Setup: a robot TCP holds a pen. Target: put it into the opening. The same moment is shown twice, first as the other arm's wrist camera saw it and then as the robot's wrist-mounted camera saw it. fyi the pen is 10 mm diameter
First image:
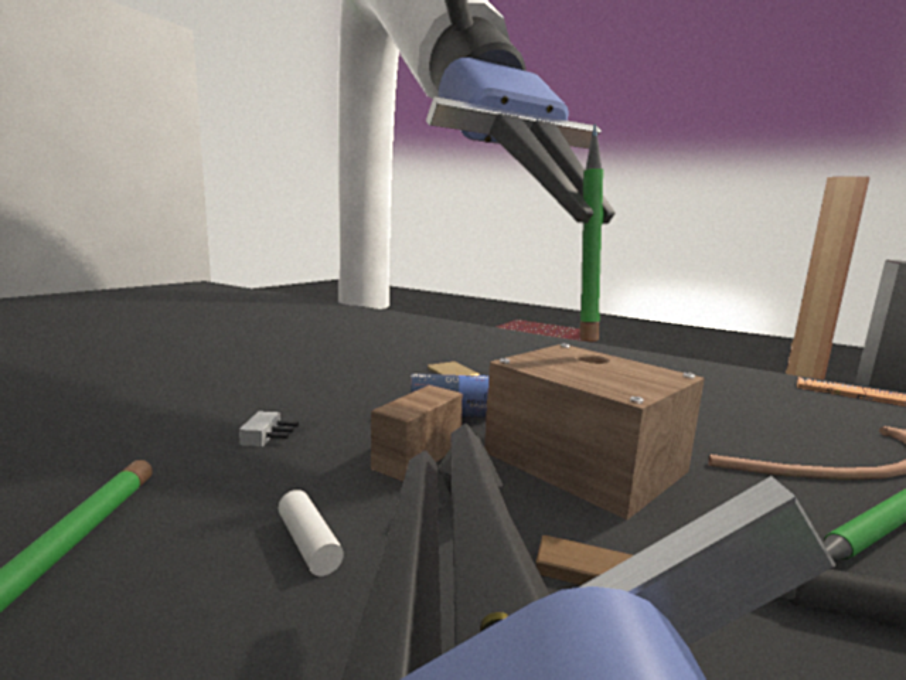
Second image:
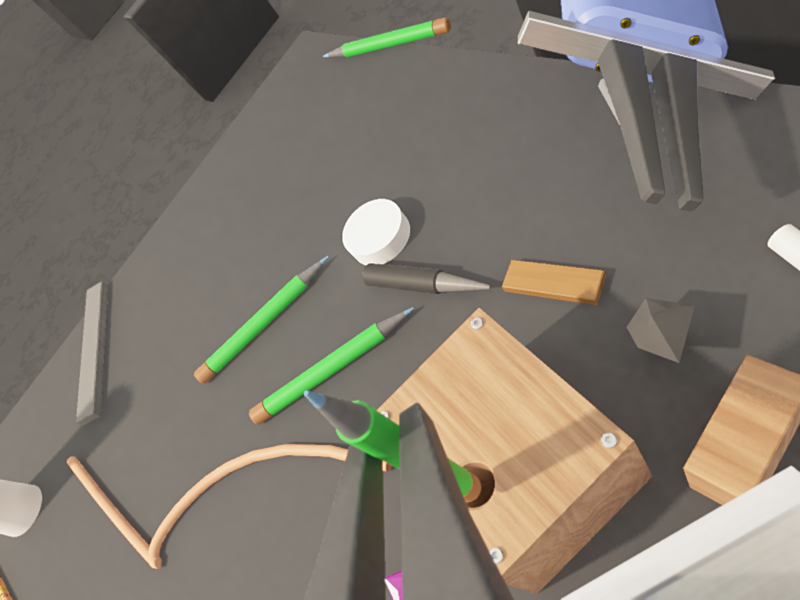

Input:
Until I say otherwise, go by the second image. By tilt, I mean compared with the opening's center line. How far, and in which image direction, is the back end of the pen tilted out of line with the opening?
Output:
4° to the right
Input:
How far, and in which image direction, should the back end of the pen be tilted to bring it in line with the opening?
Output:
4° to the left
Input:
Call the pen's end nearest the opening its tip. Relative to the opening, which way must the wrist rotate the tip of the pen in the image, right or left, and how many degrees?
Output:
Right, 4 degrees
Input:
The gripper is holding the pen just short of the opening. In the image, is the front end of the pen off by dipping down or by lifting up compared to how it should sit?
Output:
up
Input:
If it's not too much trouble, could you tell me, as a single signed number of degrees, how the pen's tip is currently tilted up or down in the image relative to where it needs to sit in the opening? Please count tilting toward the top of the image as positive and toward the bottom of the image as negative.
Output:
+3°
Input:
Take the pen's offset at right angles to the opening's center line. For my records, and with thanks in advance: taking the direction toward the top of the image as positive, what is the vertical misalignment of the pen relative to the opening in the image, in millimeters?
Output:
-3.6 mm
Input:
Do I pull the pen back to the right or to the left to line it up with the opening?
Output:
left
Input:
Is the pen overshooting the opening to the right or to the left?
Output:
right
